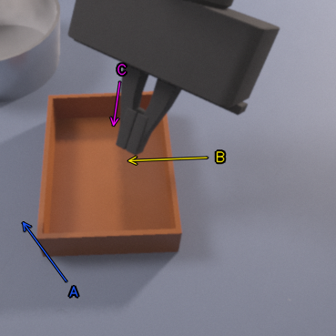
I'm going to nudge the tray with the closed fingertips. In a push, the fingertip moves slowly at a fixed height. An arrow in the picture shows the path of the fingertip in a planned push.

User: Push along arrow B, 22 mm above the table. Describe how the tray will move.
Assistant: It slides along with almost no turn.
